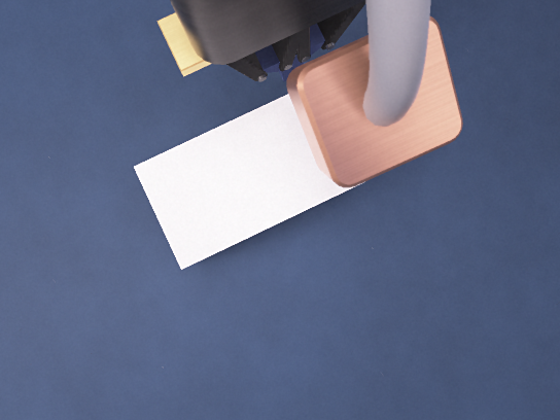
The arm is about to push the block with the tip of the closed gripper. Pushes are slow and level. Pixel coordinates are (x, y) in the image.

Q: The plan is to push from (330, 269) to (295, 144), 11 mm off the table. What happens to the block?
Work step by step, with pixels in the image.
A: In the image, it goes mostly up.
The center of mass is at (253, 178).
The push's line passes right of the center of mass.
Pushing up, right of the center of mass, turns it counterclockwise.
Answer: It slides, and turns counterclockwise by about 25° (seen from above).
